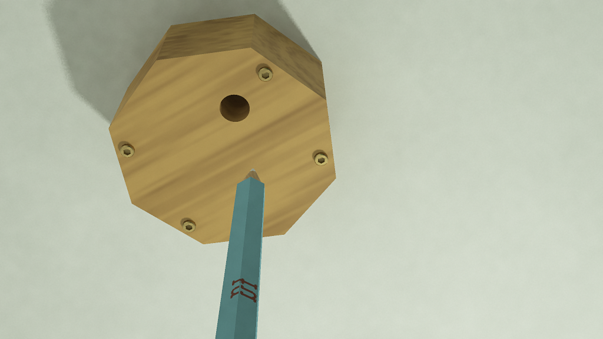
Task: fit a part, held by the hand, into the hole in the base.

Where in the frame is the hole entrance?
(234, 108)
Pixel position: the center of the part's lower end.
(253, 169)
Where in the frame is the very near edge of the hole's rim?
(236, 94)
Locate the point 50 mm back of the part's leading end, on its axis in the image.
(245, 247)
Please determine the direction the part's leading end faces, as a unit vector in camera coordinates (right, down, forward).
[-0.02, -0.41, 0.91]
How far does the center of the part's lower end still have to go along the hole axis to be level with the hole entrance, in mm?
38.4 mm
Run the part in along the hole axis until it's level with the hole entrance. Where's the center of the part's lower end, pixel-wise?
(257, 118)
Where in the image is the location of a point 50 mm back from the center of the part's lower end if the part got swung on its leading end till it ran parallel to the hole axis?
(245, 263)
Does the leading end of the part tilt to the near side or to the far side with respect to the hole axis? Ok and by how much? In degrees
Far side, 6°
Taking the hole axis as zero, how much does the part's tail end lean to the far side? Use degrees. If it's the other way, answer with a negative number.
-6
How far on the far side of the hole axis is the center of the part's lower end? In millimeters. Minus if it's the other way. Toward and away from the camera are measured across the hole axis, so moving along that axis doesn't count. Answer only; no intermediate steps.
3.1
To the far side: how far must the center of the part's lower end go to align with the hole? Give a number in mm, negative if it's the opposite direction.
-3.1
